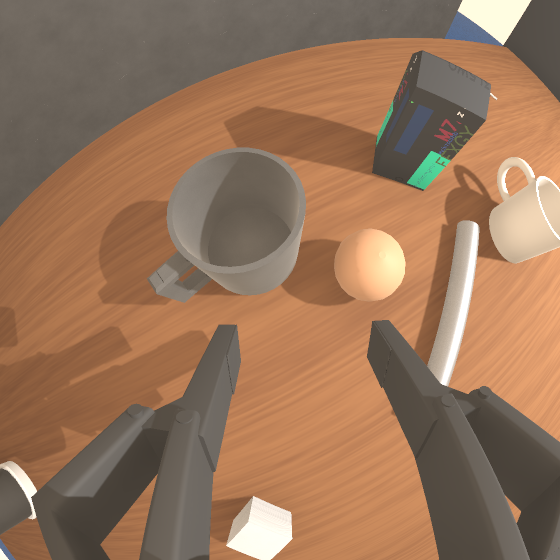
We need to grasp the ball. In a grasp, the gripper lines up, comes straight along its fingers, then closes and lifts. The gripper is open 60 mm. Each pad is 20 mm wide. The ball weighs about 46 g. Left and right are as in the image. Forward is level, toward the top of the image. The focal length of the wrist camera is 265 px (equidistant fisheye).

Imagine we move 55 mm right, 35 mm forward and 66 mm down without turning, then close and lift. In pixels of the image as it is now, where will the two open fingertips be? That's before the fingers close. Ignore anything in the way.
(331, 289) and (406, 286)

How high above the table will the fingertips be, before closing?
22 mm

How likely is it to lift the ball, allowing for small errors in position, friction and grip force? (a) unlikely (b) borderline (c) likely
c
